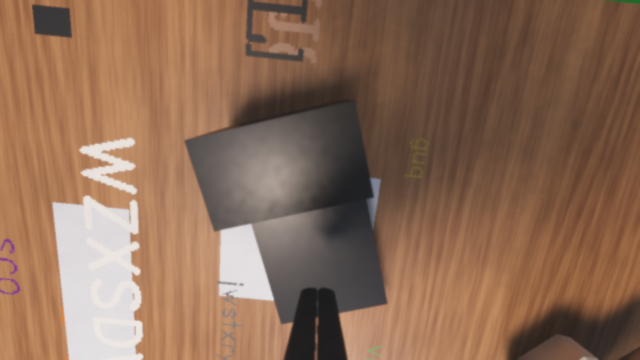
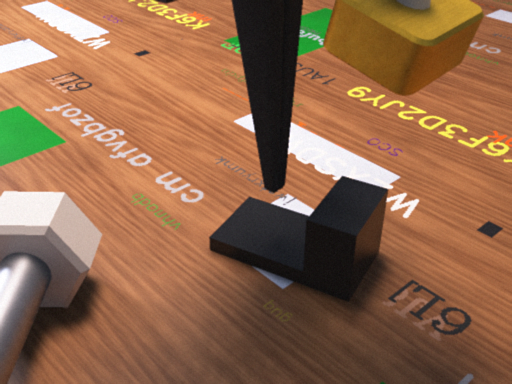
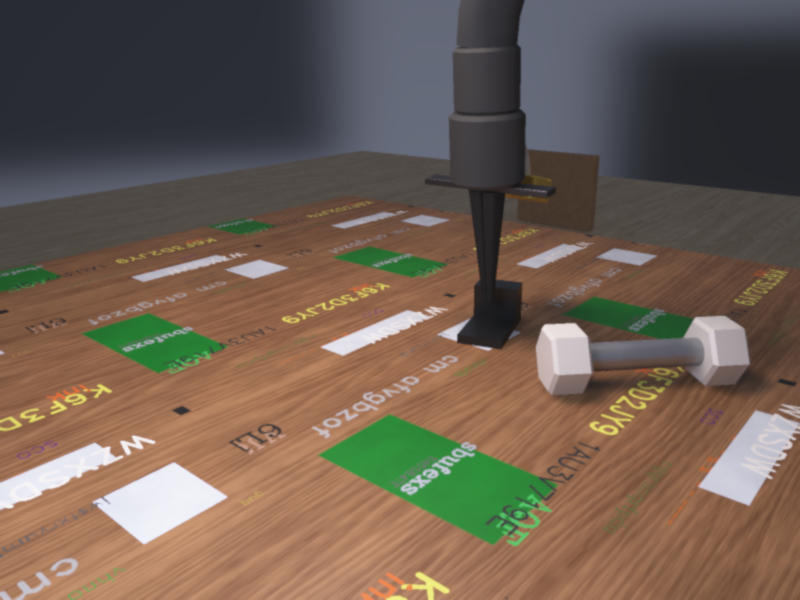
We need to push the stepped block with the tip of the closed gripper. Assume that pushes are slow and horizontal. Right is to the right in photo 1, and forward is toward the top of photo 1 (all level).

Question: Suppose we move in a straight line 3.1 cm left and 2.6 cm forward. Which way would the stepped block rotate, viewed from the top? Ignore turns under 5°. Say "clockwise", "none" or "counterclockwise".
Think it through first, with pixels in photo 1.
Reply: The push goes from (317, 295) to (208, 212).
In photo 1, it goes mostly left.
The center of mass is at (300, 189). Projected to the push's height, it's at (294, 211).
The push's line passes below the center of mass.
Pushing left, below the center of mass, turns it clockwise.
Answer: clockwise
